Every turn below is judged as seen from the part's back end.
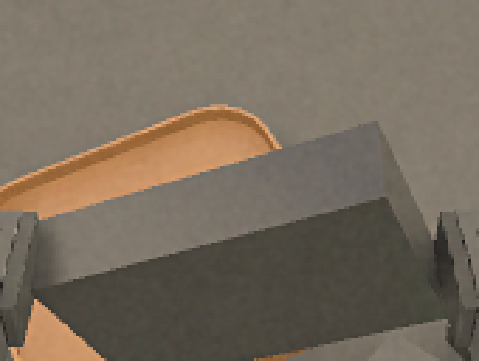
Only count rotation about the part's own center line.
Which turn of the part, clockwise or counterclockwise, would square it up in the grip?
clockwise

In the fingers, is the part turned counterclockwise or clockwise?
counterclockwise

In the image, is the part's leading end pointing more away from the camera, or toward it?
away
